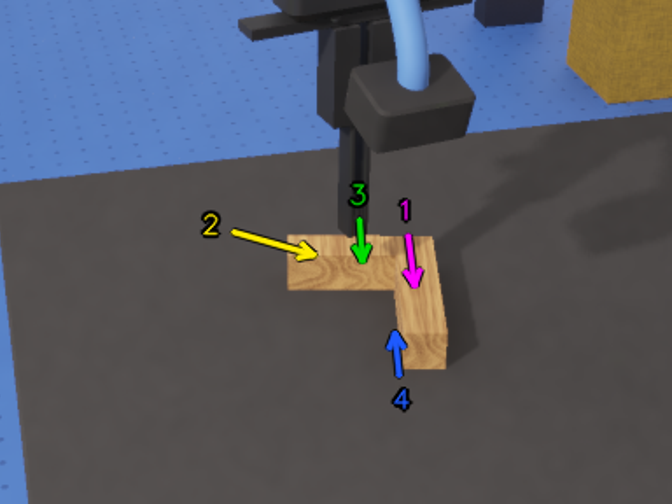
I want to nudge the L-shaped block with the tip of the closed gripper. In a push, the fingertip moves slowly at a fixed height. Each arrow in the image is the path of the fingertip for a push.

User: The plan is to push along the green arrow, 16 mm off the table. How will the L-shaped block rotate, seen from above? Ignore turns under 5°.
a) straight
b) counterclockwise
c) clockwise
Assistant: b

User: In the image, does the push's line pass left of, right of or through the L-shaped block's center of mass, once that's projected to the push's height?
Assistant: Left of it

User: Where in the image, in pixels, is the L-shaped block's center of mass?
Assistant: (388, 285)
